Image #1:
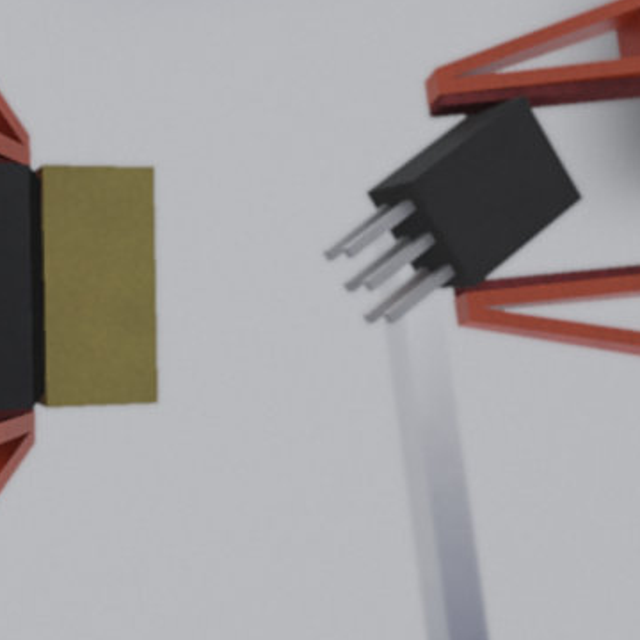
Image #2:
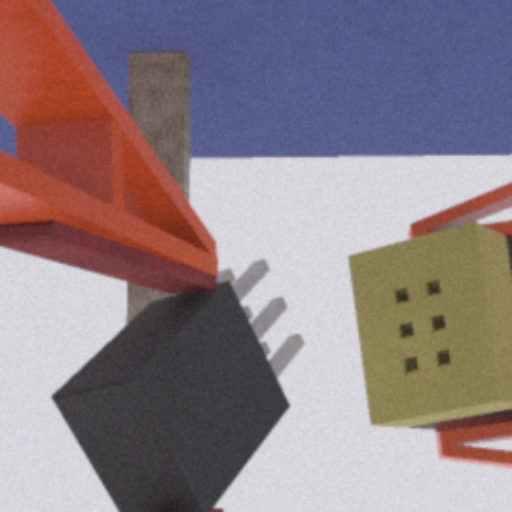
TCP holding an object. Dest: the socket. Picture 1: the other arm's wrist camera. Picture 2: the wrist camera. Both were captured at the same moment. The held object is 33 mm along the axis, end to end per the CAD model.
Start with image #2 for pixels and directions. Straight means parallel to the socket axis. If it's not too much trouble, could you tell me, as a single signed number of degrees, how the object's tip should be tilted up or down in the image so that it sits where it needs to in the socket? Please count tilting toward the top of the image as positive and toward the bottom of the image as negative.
-32°
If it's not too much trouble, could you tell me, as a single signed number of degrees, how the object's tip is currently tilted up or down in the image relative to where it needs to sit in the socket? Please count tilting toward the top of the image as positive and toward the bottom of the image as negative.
+32°
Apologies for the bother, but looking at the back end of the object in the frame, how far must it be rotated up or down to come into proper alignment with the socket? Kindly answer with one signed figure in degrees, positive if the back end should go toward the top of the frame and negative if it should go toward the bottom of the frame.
+32°
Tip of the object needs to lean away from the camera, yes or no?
No
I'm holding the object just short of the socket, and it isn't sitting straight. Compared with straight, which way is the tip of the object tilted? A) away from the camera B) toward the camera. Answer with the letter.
A
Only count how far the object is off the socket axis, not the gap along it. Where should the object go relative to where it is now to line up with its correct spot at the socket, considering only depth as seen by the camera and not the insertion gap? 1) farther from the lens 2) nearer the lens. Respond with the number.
2
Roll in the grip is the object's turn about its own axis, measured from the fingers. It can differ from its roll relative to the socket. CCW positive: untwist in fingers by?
-9°
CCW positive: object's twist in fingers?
+9°
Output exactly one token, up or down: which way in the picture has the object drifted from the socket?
down
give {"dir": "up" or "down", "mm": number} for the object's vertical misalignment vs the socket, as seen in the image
{"dir": "down", "mm": 2.5}
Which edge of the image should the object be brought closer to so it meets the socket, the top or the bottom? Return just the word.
top
